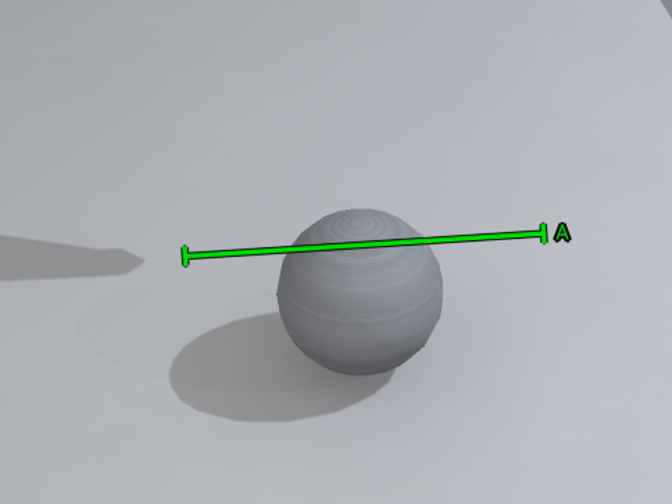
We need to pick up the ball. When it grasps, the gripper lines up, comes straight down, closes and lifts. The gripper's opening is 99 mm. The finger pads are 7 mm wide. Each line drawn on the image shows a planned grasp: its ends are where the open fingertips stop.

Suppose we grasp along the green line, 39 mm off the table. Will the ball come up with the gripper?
No
